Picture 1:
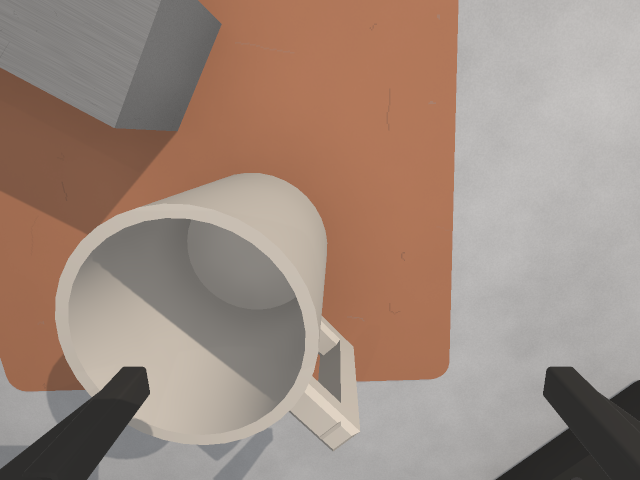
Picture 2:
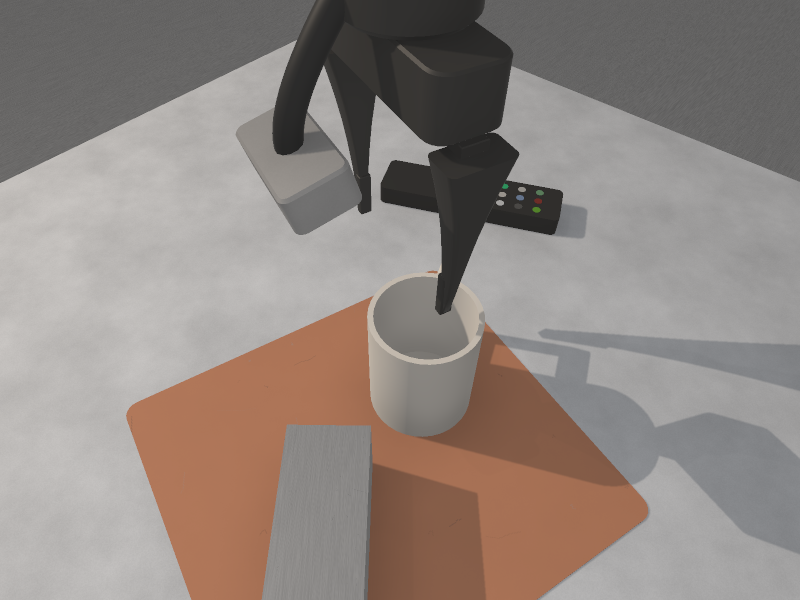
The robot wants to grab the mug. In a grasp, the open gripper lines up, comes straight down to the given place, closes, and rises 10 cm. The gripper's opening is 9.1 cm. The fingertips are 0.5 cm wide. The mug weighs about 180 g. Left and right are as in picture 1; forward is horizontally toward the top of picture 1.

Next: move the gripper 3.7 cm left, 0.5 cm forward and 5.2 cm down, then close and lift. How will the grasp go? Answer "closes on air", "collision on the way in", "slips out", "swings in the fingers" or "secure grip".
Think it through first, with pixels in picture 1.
Open fingertips: (117, 279) and (363, 276)
Their height above the table: 4.4 cm
Way in: clear.
The fingers overlap it by 4.1 cm from their tips.
Width at the pads: 6.8 cm
Once gripped, the pads press on it head-on.
Weight: about 180 g
Center of mass: (246, 283), 0.6 cm horizontally from the middle of where it's gripped
The pads can hold that.
Answer: secure grip
